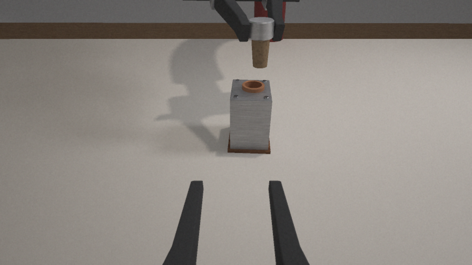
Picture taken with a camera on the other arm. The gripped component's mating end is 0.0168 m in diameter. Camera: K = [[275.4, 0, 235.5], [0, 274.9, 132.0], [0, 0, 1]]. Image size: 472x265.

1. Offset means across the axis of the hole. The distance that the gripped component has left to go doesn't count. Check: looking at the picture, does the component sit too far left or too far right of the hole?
Too far right
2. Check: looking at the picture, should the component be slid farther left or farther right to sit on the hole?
Farther left
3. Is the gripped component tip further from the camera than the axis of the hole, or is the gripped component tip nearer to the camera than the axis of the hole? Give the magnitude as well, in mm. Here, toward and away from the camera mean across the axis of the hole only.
Can't tell exactly from this view: probably between 4 mm nearer and 7 mm further. I'd look again from closer, or from another side.
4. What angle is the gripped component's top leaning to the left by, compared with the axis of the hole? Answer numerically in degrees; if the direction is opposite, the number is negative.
1.7
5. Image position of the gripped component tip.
(259, 65)
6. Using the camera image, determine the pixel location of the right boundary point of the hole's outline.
(261, 84)
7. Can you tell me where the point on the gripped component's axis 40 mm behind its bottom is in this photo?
(261, 23)
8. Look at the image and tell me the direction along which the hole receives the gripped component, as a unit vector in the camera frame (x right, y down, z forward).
[-0.01, 0.84, 0.55]
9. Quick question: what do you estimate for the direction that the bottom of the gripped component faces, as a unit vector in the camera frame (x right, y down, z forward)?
[0.02, 0.83, 0.56]
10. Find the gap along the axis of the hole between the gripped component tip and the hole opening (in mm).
19 mm
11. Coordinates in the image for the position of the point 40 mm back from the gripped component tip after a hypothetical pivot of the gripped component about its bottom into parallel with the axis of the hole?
(262, 22)
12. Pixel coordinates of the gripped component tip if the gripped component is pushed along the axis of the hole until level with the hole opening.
(258, 84)
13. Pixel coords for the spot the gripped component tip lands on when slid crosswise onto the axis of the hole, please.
(254, 66)
